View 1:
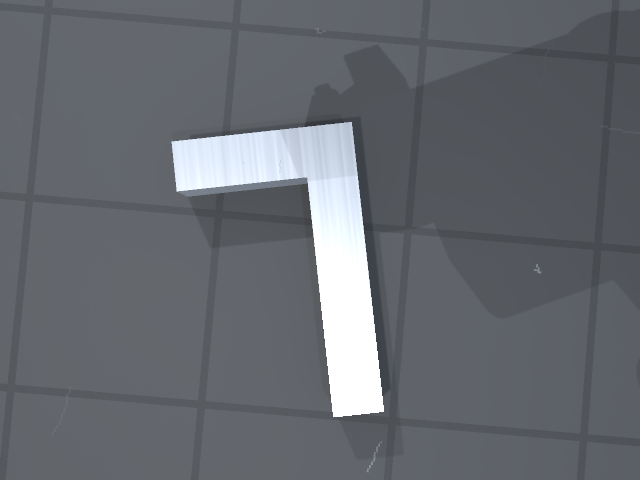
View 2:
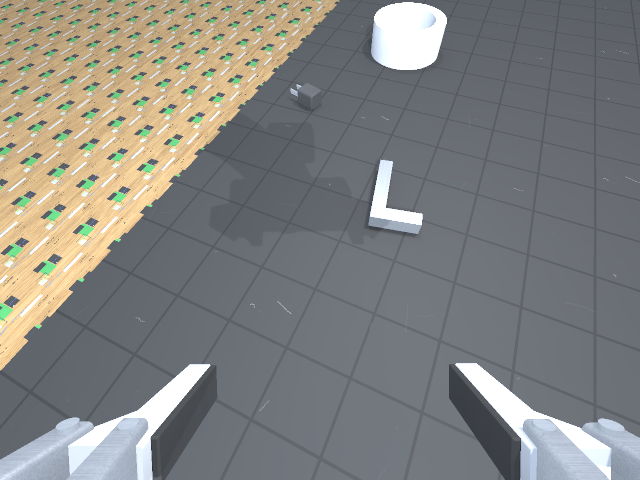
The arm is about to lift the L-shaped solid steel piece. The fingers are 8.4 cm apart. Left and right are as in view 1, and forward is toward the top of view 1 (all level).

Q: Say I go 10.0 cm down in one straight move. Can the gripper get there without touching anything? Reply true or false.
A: true
